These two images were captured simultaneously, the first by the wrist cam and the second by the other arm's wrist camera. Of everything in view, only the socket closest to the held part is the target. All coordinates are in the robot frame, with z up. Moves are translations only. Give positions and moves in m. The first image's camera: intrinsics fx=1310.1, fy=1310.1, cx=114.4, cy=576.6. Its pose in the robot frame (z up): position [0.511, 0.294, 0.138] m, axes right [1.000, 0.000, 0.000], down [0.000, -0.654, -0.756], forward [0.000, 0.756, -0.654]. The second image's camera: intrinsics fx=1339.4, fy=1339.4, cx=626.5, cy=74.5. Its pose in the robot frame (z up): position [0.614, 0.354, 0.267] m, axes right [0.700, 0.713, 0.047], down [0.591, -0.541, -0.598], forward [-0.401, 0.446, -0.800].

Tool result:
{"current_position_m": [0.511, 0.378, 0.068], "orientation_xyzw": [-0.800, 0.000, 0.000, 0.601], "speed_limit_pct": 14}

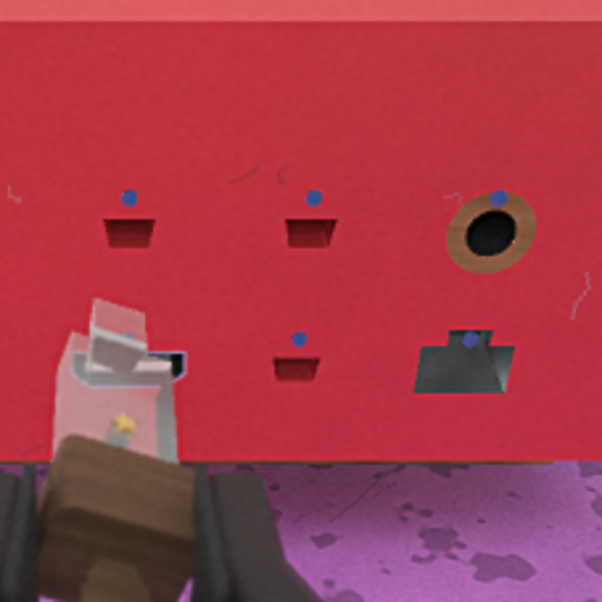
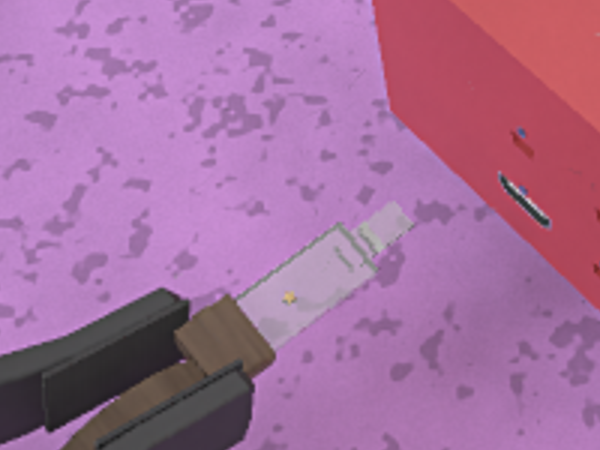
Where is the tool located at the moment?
[0.511, 0.378, 0.068]

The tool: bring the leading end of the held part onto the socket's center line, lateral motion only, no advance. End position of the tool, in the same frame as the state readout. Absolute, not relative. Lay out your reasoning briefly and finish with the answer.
Now at [0.511, 0.378, 0.068]
Move by [0.002, 0.000, -0.003]
x: 0.511 + 0.002 = 0.513
y: 0.378 + 0.000 = 0.378
z: 0.068 - 0.003 = 0.065
Answer: [0.513, 0.378, 0.065]

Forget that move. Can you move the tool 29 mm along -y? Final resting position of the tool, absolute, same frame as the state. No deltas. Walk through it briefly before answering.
Now at [0.511, 0.378, 0.068]
Move by [0.000, -0.029, 0.000]
x: 0.511 + 0.000 = 0.511
y: 0.378 - 0.029 = 0.349
z: 0.068 + 0.000 = 0.068
Answer: [0.511, 0.349, 0.068]
